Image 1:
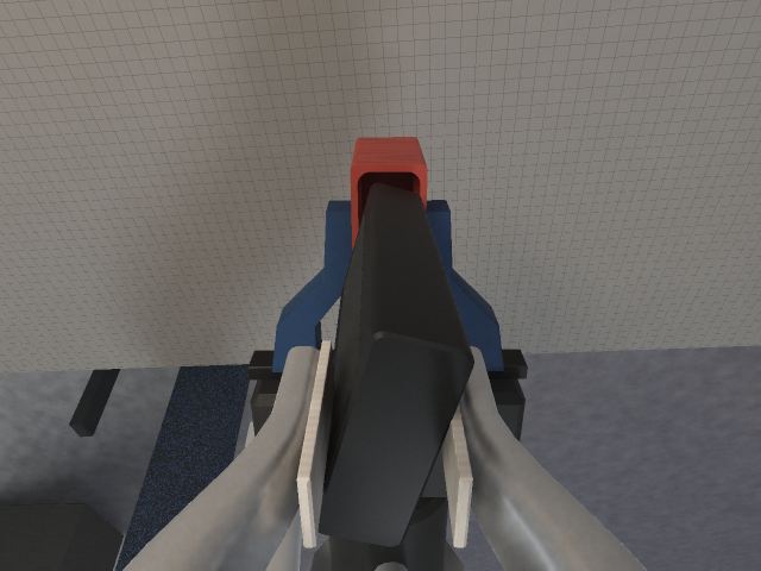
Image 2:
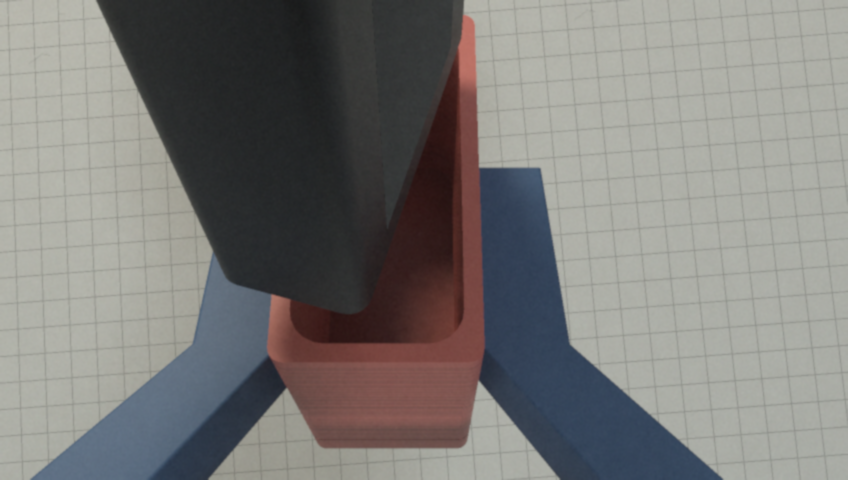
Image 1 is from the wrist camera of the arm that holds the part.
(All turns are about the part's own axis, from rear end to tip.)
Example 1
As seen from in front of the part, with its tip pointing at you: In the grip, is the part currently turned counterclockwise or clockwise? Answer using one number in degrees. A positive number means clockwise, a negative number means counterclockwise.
-16
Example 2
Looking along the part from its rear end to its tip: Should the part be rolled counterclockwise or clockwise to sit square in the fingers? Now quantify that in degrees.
Counterclockwise, 16°
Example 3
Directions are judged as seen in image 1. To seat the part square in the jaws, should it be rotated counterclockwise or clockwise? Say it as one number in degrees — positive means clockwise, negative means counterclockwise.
-16
